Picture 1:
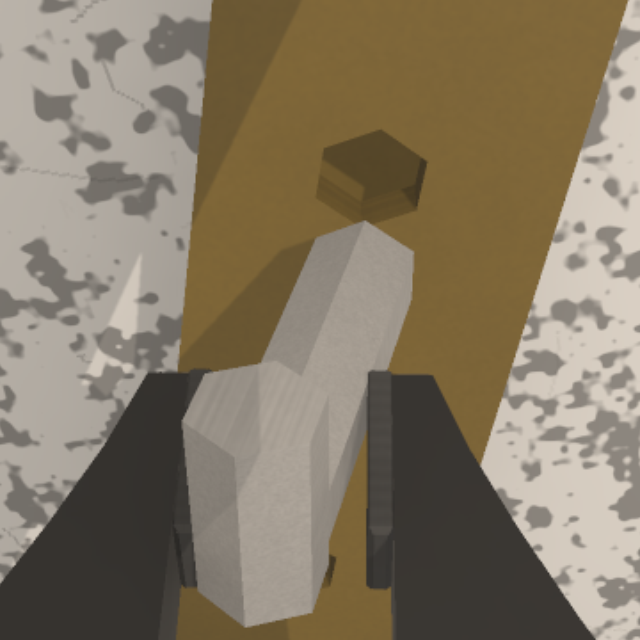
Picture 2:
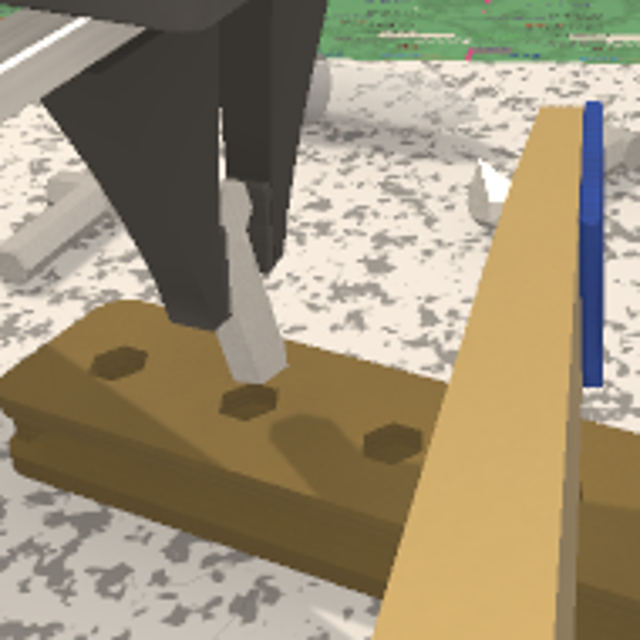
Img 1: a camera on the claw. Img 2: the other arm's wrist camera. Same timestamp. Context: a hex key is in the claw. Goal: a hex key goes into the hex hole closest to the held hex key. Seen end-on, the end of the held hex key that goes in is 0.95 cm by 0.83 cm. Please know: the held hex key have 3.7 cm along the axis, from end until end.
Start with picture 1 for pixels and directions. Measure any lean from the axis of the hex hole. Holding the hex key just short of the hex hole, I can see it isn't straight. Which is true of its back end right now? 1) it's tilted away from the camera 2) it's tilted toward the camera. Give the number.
2
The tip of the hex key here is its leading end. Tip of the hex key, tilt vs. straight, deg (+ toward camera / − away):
-3.3°
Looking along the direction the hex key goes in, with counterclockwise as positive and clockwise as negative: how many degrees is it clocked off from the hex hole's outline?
8.6°
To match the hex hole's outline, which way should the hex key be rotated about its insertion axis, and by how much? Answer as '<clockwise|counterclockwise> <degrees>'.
clockwise 8.6
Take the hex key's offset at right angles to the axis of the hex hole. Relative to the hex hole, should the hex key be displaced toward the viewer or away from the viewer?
Toward the viewer
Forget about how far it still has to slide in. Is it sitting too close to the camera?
No
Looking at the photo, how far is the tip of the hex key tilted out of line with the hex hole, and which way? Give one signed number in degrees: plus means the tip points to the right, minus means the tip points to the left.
13.3°
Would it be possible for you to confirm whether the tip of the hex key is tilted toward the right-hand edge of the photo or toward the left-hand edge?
It is tilted toward the right-hand edge.
